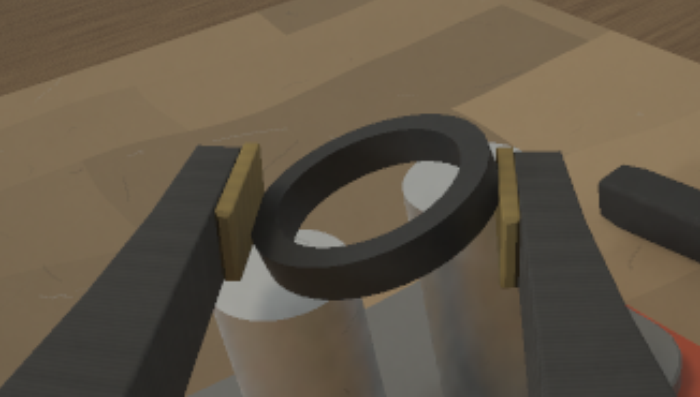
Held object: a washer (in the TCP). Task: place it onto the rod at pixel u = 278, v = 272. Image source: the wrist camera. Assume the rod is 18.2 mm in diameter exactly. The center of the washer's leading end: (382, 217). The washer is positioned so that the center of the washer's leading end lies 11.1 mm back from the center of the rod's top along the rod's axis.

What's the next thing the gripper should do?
Tilt the washer's rear end 12° right and 3° closer to the camera, pivoting on its lower end. Shift the washer 13 mm left and 10 mm farther from the camera. Then push it straight on.
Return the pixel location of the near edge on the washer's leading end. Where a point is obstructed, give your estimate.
(406, 286)
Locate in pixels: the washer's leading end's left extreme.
(267, 264)
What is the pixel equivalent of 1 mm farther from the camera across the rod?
4.8
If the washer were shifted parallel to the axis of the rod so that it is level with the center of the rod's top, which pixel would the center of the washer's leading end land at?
(399, 295)
